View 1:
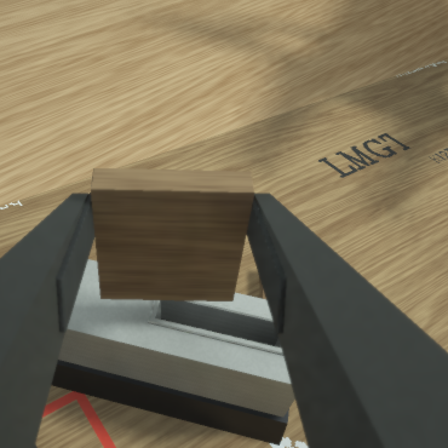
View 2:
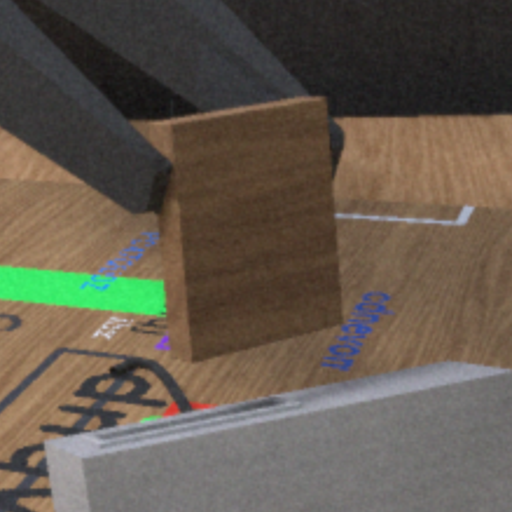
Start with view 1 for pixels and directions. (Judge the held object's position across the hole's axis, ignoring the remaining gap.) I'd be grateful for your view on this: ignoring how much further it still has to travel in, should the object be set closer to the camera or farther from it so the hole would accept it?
closer

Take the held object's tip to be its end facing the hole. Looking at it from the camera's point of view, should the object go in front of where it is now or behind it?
front

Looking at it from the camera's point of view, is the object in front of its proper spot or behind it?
behind

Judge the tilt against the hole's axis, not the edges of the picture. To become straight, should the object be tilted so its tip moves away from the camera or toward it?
It should be tilted so its tip moves away from the camera.

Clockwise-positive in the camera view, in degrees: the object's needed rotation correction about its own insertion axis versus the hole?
13.4°

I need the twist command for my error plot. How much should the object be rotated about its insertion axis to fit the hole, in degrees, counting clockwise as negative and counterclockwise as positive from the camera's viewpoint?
-13.4°

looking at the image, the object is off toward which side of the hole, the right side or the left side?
the left side

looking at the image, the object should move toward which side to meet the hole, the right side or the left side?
the right side
